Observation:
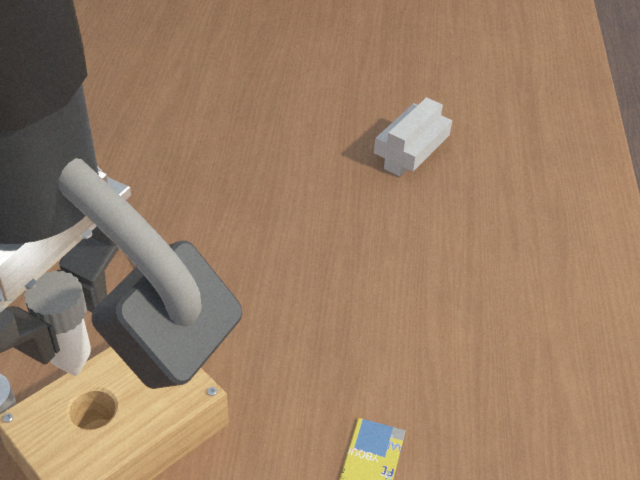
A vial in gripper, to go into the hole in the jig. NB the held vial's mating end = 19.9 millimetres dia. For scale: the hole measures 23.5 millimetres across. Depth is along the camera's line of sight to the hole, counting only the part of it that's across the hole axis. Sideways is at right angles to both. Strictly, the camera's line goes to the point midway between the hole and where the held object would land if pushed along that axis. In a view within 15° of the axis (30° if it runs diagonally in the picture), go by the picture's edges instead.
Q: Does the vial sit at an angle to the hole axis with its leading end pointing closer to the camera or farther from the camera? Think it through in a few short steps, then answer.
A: Leading end at (75, 371)
50 mm back along its center line: (58, 311)
If it were straight, that would be at (58, 306)
The difference has a component of 4.7 px closer to the camera
At about 1.64 px/mm, that's 4.7 / 1.64 = 2.9 mm
Its back end leans asin(2.9 / 50) = 3° that way, so its leading end points farther from the camera
Answer: farther
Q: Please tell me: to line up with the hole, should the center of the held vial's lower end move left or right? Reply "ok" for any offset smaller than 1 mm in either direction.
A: right
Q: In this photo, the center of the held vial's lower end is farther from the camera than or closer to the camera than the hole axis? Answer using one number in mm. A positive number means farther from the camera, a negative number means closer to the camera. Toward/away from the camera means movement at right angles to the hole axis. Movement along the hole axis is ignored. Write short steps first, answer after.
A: Leading end at (75, 371), hole at (92, 408)
Gap along the axis ≈ 26.2 mm
Pushed straight in, it lands at (83, 401)
Its miss has a component of 9.1 px farther from the camera
Scale that way ≈ 1.58 px/mm
Offset = 9.1 / 1.58 = 5.8 mm
Answer: 5.8
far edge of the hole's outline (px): (87, 390)
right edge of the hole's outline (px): (114, 401)
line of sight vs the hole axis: 35°
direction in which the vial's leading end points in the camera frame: [-0.06, 0.66, 0.75]
